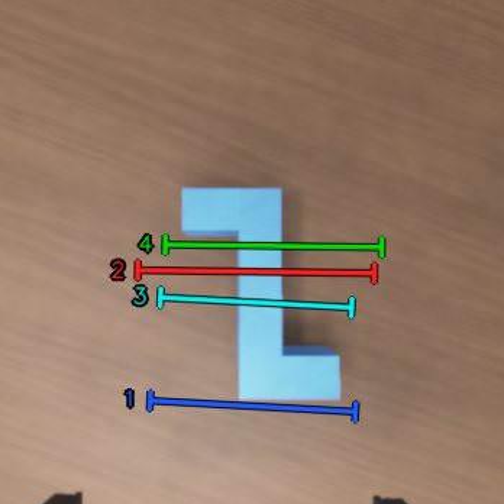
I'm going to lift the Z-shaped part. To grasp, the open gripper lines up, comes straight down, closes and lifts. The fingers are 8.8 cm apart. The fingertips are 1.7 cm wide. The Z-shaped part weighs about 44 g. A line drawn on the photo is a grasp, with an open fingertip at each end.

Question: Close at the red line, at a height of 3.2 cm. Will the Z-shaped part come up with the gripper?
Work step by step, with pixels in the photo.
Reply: Open fingertips: [137, 270] and [374, 273]
Way in: clear.
Between the pads: nothing. They close 0.8 cm short of it.
Answer: No.
